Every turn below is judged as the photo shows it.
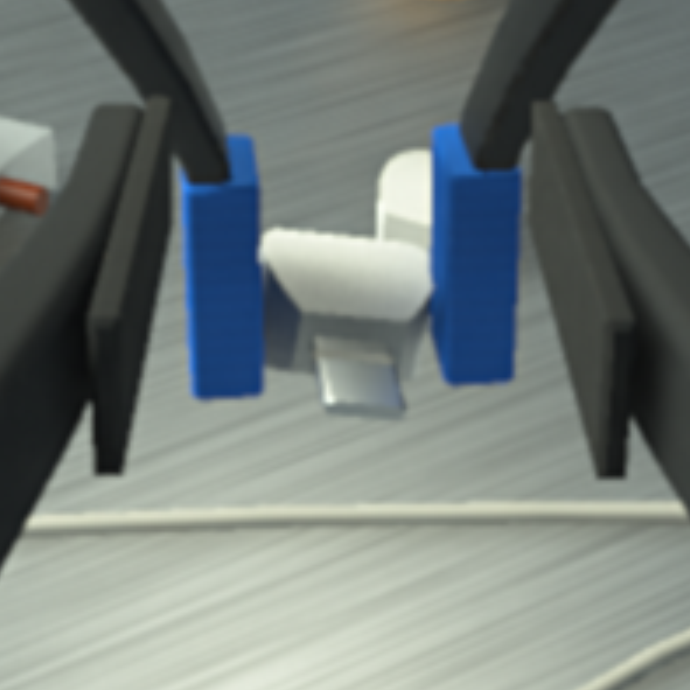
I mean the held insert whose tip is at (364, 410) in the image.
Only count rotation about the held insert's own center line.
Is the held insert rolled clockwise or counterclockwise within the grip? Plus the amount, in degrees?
clockwise, 10°
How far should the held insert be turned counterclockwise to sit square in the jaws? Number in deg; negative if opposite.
10
